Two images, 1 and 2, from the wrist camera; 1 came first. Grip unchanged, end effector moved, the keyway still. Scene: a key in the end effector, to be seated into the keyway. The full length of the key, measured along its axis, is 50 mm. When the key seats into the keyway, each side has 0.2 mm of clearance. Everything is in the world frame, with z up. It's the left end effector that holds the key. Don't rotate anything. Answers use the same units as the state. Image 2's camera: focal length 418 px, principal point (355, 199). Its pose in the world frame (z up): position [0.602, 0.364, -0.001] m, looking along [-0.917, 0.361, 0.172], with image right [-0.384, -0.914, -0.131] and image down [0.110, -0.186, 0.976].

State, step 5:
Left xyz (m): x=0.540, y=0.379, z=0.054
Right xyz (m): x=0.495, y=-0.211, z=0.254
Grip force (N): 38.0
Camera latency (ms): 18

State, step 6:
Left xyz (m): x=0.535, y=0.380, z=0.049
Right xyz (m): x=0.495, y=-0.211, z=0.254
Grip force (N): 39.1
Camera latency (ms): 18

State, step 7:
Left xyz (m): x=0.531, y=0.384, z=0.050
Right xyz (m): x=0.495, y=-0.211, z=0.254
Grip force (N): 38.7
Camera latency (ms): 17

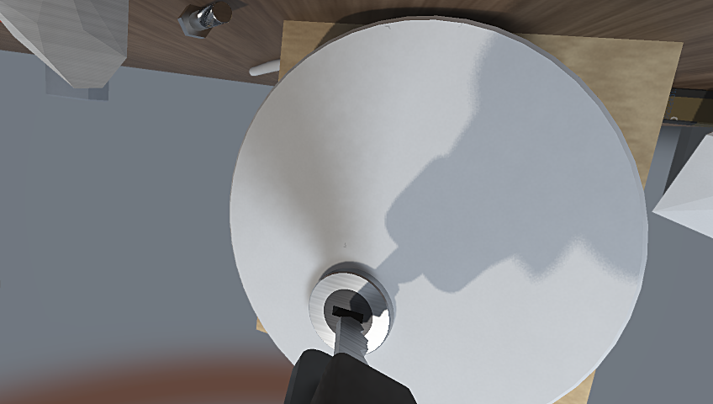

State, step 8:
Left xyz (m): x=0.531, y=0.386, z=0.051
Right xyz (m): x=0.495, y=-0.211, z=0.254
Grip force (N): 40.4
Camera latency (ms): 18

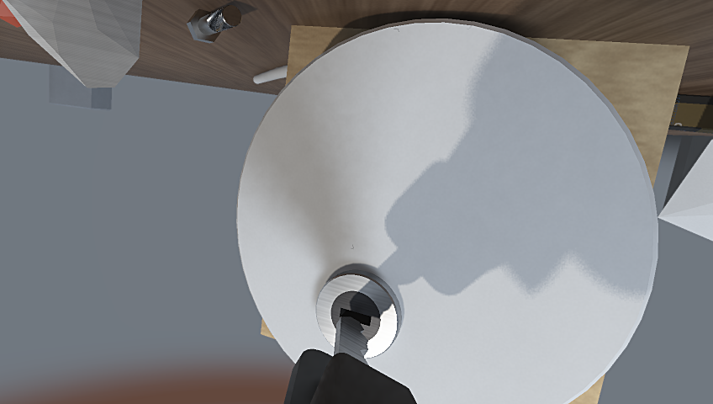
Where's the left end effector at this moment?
x=0.531, y=0.386, z=0.051
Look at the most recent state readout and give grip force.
40.4 N
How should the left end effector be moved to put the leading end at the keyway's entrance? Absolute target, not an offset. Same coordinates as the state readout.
x=0.529, y=0.386, z=0.050
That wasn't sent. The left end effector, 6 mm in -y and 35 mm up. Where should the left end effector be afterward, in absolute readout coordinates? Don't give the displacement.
x=0.531, y=0.380, z=0.086
